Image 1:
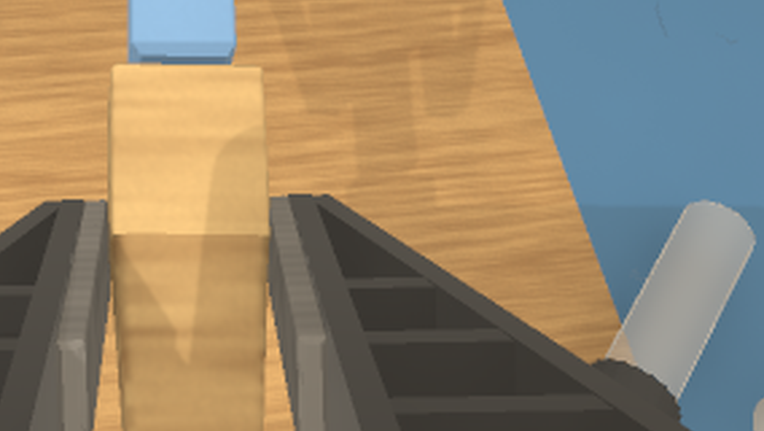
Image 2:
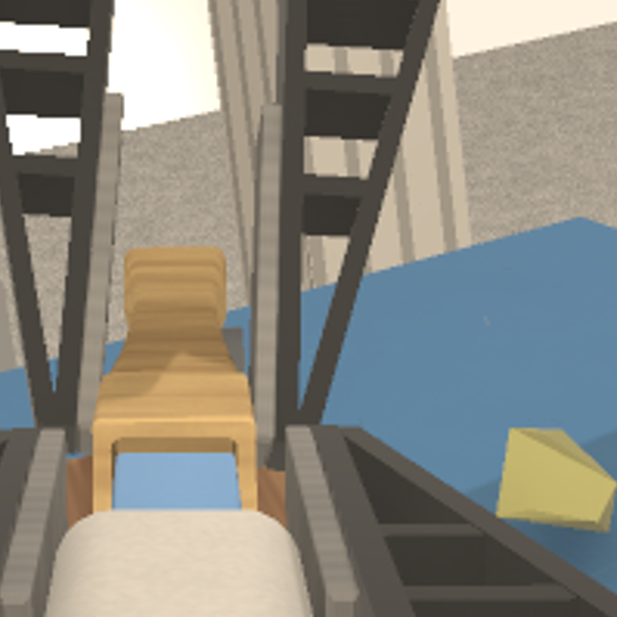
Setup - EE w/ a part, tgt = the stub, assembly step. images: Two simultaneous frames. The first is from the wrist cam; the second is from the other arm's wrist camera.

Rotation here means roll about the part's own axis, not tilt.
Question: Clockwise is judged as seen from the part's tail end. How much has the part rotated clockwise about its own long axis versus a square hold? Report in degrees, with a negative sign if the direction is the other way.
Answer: 5
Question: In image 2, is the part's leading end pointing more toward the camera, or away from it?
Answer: Toward
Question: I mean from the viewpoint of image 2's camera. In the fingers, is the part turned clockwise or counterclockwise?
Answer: Counterclockwise
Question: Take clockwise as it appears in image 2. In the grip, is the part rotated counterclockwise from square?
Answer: Yes
